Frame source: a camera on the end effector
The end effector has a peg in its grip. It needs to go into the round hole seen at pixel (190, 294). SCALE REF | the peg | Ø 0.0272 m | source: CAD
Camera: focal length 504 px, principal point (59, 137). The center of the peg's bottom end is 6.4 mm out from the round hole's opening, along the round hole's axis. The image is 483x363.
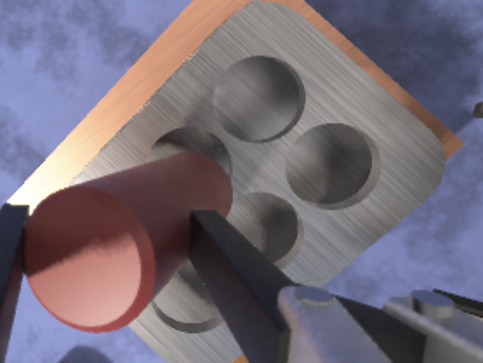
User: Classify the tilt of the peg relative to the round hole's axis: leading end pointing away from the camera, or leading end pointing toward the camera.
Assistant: away
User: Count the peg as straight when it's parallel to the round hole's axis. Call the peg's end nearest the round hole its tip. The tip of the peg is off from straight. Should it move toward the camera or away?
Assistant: toward
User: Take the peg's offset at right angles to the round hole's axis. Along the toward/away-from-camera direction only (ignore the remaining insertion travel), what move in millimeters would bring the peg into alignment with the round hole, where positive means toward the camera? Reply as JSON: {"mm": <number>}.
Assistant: {"mm": -38.3}
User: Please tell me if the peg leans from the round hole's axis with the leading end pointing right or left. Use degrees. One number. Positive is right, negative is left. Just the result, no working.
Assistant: 15.3
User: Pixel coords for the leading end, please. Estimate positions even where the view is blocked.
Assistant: (191, 192)
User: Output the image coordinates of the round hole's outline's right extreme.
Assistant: (232, 290)
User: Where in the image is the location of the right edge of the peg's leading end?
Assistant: (226, 188)
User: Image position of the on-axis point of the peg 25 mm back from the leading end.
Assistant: (171, 204)
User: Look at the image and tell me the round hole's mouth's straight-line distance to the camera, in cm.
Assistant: 19.4 cm
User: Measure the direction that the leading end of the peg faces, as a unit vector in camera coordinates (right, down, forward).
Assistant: [0.46, -0.05, 0.88]
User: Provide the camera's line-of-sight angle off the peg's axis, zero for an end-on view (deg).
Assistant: 15.6 degrees
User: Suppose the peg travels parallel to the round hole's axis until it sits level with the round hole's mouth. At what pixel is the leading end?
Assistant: (190, 187)
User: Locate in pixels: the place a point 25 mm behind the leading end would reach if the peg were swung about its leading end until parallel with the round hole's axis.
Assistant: (196, 212)
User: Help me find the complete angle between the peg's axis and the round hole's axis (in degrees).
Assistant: 16.9 degrees
